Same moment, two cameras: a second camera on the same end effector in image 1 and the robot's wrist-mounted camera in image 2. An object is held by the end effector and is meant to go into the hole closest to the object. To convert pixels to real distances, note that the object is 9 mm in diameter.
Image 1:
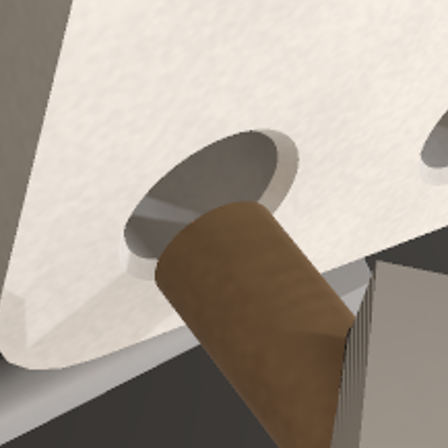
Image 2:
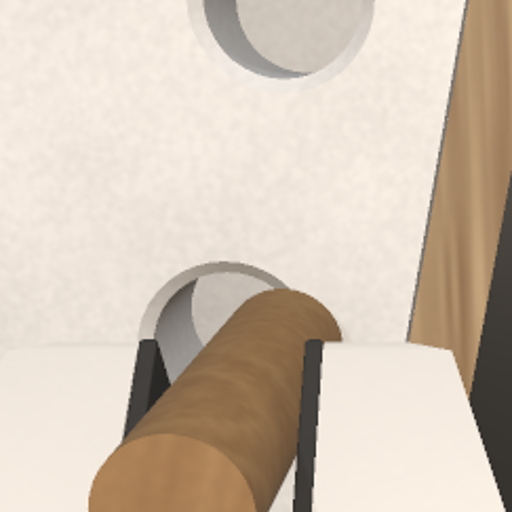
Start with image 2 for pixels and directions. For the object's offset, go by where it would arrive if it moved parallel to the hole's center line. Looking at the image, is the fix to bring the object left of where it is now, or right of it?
The fix is to bring it left.
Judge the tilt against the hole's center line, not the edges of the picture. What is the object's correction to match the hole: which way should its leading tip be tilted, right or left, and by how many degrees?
Left, 2.7 degrees
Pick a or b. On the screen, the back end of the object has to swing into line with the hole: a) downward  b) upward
b
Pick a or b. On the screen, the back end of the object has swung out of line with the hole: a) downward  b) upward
a
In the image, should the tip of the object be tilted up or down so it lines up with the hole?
down
